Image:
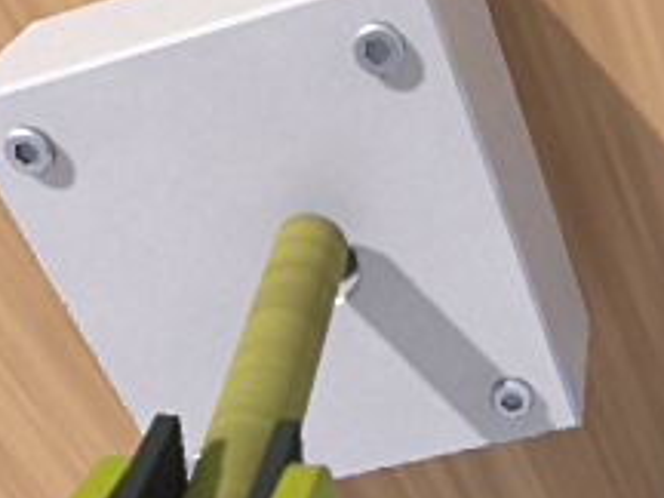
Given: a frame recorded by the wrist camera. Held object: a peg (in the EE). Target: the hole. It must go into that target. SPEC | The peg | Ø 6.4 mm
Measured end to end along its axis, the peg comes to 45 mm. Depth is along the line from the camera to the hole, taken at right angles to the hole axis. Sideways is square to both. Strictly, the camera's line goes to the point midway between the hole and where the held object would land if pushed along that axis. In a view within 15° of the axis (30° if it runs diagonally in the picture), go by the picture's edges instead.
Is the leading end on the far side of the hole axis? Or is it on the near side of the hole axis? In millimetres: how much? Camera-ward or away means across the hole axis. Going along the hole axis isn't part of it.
Near side, 4 mm
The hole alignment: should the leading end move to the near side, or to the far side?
Far side
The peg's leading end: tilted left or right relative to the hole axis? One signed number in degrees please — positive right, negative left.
-3
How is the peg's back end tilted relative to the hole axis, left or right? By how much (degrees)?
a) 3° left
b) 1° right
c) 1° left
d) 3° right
d
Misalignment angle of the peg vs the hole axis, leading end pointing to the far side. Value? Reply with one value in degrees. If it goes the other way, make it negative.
-1
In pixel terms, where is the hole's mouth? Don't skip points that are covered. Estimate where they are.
(318, 267)
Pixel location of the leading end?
(313, 241)
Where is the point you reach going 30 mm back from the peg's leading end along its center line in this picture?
(251, 444)
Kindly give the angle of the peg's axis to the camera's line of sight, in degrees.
31°
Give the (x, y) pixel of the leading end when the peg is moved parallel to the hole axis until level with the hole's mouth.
(318, 230)
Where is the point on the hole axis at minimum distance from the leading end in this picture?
(314, 278)
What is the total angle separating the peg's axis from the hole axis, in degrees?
3°
